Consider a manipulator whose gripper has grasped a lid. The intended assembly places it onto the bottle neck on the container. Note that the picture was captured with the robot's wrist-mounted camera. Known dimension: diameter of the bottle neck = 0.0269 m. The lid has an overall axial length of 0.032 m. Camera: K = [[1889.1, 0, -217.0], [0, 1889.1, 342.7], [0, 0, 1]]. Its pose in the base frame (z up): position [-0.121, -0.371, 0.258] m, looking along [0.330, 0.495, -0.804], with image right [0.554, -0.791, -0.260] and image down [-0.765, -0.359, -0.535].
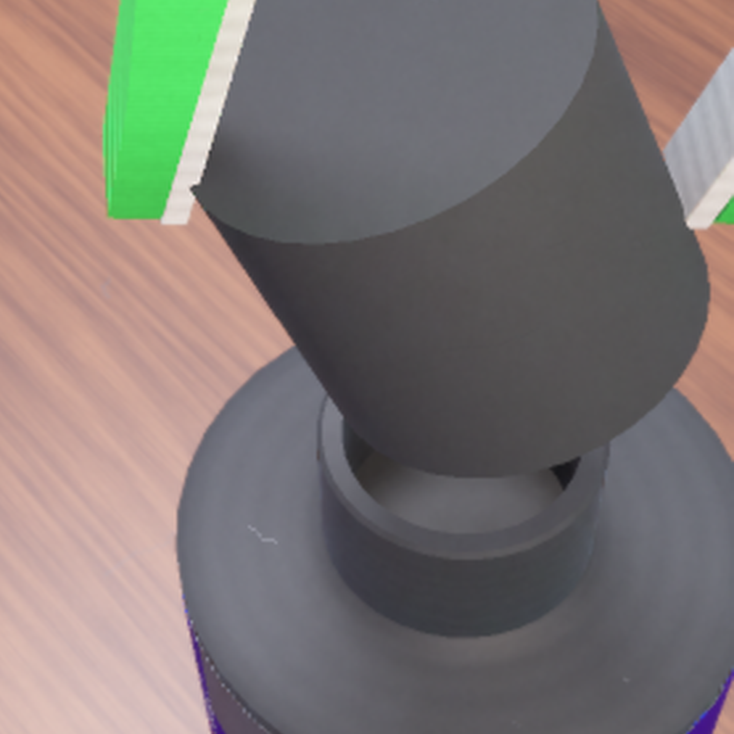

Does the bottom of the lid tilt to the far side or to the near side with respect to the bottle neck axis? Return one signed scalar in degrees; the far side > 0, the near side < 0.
-3
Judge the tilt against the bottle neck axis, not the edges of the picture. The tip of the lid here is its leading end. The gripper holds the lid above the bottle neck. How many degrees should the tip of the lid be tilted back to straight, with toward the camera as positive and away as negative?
-3°
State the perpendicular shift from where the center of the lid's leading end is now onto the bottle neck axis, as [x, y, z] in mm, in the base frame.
[2.6, 4.6, 0.0]
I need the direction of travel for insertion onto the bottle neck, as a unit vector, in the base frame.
[0.00, 0.00, -1.00]
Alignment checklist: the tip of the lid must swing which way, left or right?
left
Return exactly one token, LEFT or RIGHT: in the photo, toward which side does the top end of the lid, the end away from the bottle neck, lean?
LEFT
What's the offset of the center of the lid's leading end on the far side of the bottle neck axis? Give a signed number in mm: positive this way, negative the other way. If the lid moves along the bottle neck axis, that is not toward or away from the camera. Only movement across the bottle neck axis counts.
-4.1
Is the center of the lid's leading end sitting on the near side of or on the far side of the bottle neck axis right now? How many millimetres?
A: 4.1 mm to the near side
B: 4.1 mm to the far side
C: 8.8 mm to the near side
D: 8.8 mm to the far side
A
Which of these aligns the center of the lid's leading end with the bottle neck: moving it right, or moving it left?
left
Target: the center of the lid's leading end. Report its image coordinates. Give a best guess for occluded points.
(508, 320)
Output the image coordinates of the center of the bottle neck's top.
(460, 431)
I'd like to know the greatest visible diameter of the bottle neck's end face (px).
283 px
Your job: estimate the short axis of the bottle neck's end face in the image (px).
230 px
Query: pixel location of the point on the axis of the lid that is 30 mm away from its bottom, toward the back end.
(382, 89)
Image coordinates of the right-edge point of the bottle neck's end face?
(604, 443)
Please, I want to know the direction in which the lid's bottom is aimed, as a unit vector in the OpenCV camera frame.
[0.55, 0.56, 0.62]
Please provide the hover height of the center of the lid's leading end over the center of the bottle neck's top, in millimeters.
26.4 mm
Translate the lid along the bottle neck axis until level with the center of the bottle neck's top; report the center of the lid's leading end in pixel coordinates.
(495, 471)
